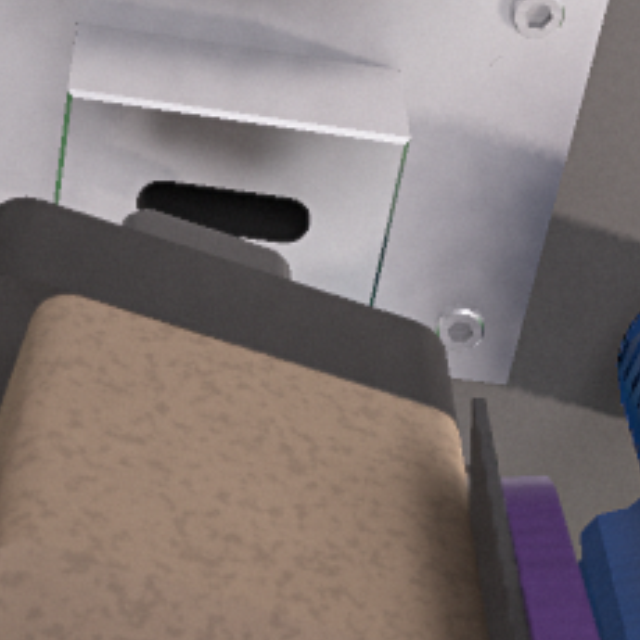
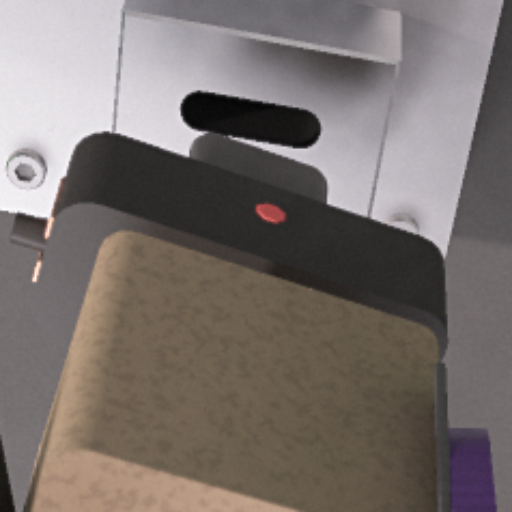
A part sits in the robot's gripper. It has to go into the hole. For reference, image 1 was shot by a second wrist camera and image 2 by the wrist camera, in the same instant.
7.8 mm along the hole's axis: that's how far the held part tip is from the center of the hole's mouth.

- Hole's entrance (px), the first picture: (224, 212)
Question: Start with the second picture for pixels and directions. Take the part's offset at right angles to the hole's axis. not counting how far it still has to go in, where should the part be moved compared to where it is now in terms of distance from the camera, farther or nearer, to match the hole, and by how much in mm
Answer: nearer, 0.8 mm
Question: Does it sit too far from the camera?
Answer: Yes.
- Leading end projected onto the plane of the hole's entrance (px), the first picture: (206, 200)
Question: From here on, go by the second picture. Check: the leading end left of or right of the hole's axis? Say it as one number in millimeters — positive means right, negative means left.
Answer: 1.6
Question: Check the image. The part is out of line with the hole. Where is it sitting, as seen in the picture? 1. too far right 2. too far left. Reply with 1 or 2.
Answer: 1
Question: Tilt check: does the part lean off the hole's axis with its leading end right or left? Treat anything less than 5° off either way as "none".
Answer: none
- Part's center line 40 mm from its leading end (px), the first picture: (190, 546)
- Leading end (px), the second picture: (259, 165)
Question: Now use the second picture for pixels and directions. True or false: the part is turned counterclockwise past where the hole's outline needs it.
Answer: False
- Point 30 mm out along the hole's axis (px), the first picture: (223, 427)
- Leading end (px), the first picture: (205, 249)
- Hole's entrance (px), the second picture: (250, 120)
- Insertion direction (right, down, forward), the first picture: [-0.03, -0.54, 0.84]
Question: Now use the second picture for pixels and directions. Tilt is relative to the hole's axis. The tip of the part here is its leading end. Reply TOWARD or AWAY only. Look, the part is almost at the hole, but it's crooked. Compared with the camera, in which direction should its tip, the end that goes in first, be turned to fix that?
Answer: AWAY
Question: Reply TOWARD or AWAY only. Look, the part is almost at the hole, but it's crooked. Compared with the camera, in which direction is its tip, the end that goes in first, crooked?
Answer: TOWARD
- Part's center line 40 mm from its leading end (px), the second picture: (229, 426)
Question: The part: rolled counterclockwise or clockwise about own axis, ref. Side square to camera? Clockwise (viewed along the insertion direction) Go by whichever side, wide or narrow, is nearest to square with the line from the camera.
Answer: Clockwise
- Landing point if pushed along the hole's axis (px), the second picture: (265, 130)
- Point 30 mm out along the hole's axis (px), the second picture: (223, 269)
